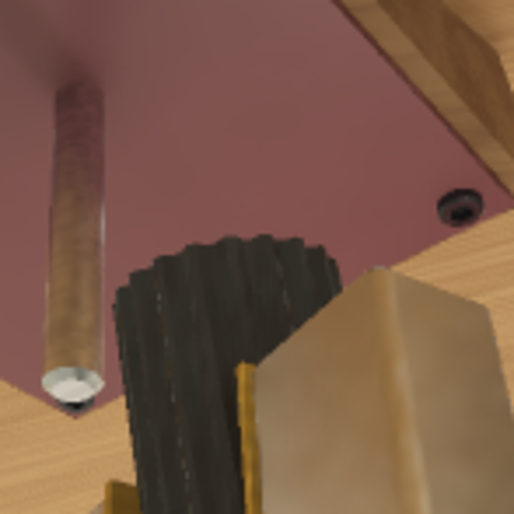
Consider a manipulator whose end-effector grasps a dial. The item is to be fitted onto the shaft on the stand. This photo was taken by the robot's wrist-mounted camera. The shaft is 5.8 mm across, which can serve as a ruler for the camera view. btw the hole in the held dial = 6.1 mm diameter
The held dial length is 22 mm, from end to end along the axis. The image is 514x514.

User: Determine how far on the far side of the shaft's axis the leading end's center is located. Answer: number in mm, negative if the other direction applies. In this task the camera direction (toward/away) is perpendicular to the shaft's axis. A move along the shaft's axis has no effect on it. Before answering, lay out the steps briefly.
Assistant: Leading end at [225, 290], shaft at [72, 391]
Gap along the axis ≈ 3.1 mm
Pushed straight on, it lands at [223, 260]
Its miss has a component of 127.6 px to the near side
Scale that way ≈ 6.47 px/mm
Offset = 127.6 / 6.47 = 19.7 mm
Final answer: -19.7

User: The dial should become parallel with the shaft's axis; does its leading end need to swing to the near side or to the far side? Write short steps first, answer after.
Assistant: Leading end at [225, 290]
10 mm back along its center line: [246, 406]
If it were straight, that would be at [232, 396]
The difference has a component of 13.1 px to the far side
At about 6.92 px/mm, that's 13.1 / 6.92 = 1.9 mm
Its rear end leans asin(1.9 / 10) = 11° that way, so its leading end points to the near side
Final answer: far side
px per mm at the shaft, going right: 10.5
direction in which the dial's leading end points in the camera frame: [-0.15, -0.91, 0.39]
